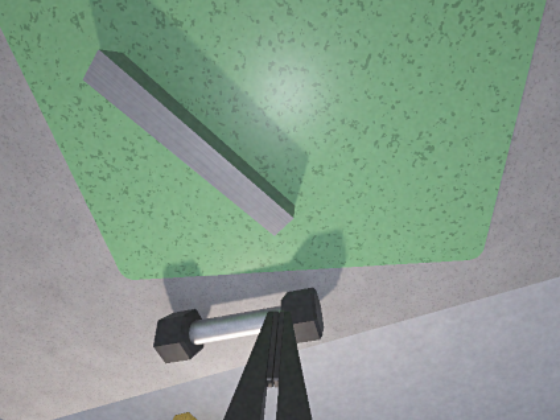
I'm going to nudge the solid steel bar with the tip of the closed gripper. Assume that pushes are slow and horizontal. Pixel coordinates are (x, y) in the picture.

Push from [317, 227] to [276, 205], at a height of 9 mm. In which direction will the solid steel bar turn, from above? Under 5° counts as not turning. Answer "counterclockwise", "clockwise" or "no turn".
no turn
